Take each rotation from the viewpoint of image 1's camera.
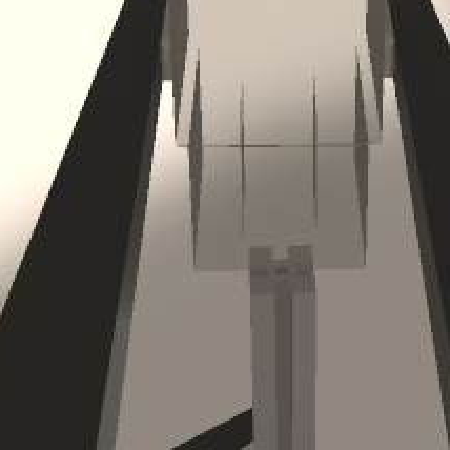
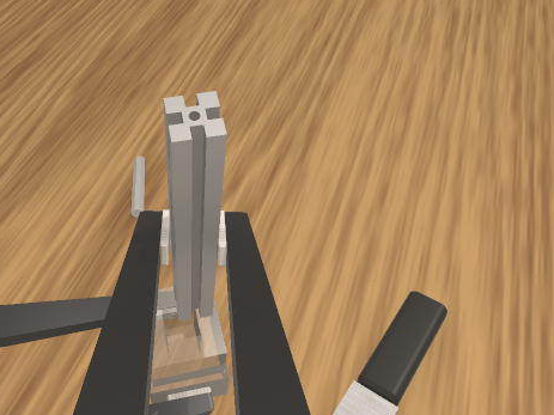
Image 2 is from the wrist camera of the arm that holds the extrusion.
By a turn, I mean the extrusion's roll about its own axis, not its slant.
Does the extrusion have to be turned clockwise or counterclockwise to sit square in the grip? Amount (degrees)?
Counterclockwise, 10°
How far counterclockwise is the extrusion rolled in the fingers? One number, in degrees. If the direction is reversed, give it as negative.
-10
